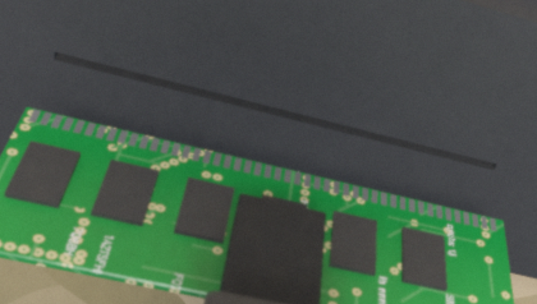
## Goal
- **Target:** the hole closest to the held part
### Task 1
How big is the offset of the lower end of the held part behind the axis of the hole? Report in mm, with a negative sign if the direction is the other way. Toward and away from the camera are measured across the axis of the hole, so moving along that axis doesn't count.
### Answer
0
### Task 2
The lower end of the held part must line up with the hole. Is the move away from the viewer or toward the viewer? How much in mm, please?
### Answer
0 mm
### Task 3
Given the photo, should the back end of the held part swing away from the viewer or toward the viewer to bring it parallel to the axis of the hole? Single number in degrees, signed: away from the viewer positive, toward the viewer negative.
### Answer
0
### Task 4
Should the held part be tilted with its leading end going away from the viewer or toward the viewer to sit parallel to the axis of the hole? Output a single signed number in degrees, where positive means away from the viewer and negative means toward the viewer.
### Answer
0
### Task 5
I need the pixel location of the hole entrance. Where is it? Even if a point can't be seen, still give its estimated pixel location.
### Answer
(288, 114)
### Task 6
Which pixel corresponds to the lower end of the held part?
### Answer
(279, 169)
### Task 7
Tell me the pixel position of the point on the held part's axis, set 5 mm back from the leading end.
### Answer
(276, 186)
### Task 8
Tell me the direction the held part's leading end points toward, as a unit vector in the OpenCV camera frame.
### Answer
[0.02, -0.75, 0.66]
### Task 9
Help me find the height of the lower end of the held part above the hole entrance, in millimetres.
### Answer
18
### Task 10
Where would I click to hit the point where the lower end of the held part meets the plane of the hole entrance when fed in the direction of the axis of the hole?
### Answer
(287, 115)
